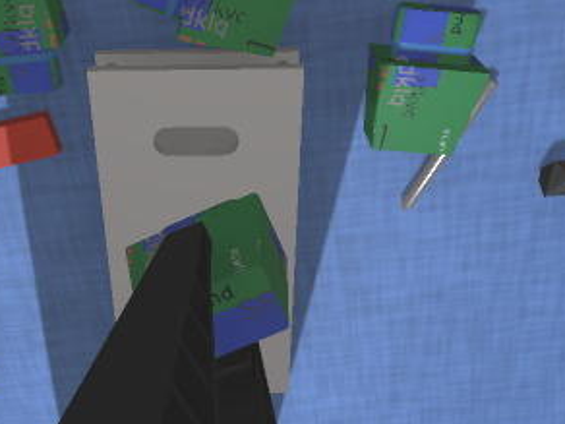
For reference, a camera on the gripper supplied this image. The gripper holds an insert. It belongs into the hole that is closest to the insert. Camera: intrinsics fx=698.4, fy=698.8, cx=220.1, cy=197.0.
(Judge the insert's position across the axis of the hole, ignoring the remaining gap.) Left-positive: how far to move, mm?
3.7 mm

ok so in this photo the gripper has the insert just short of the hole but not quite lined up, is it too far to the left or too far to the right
too far to the right

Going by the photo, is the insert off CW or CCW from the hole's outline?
It's off 23° CCW.

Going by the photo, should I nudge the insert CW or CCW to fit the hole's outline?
Nudge it 23° CW.

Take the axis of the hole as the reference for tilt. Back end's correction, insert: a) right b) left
b

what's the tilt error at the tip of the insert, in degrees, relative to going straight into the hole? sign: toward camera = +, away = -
-7°

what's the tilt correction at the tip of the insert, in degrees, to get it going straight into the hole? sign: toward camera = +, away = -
+7°

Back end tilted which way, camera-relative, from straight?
Toward the camera.
